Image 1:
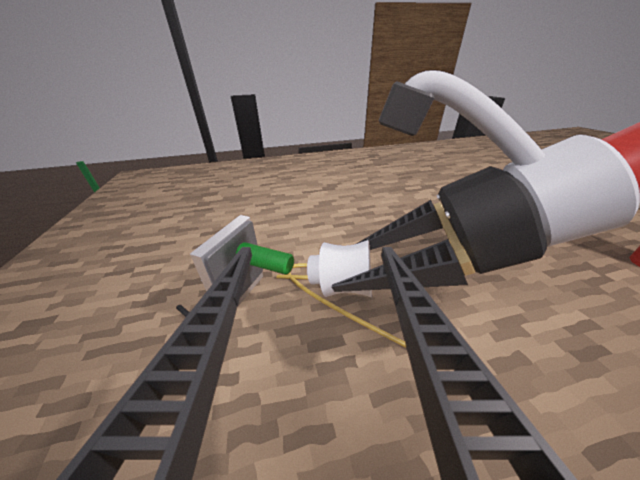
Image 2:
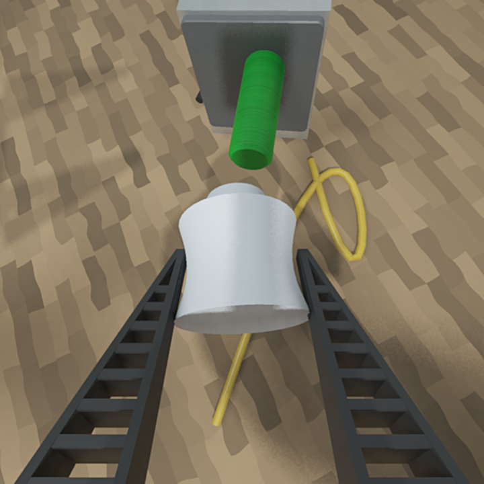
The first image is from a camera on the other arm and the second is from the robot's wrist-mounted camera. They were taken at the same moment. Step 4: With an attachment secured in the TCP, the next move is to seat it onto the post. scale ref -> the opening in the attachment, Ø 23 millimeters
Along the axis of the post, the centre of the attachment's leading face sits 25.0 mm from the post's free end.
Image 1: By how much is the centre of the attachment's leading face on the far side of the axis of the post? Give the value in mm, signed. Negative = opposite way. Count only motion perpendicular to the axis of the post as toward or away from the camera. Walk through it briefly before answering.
Image 1: leading end at x=311, y=269, post at x=290, y=264
Image 2: leading end at x=236, y=201, post at x=249, y=160
Let g be the gap along the axis, d the offset away from image 1's camera, and s the offset downward in image 1
s ≈ -0.8 mm
In image 1 it looks 21.1 mm out along the axis: 0.91 g + 0.4 d = 21.1
In image 2 it looks -3.0 mm across the axis (right is positive): 0.8 d - 0.6 s = -3.0
Solving: g = 25.1 mm, d = -4.4 mm
So: -4.4
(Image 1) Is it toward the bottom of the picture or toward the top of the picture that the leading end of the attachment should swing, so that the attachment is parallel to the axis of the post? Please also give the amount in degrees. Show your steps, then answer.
Leading end at x=311, y=269
50 mm back along its center line: x=363, y=268
If it were straight, that would be at x=361, y=283
The difference has a component of 14.6 px toward the top of the picture
At about 1.09 px/mm, that's 14.6 / 1.09 = 13.4 mm
Its tail end leans asin(13.4 / 50) = 16° that way, so its leading end points toward the bottom of the picture
So: 16 deg up
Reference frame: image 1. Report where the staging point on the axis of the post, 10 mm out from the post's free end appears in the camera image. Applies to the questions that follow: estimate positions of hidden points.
x=299, y=267
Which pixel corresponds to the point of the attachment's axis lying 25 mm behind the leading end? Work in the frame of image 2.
x=239, y=249
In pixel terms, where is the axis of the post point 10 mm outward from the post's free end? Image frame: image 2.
x=246, y=177
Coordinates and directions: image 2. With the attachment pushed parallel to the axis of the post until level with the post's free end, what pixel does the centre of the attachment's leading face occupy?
x=244, y=155
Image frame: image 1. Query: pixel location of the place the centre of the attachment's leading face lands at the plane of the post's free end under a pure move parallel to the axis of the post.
x=288, y=263
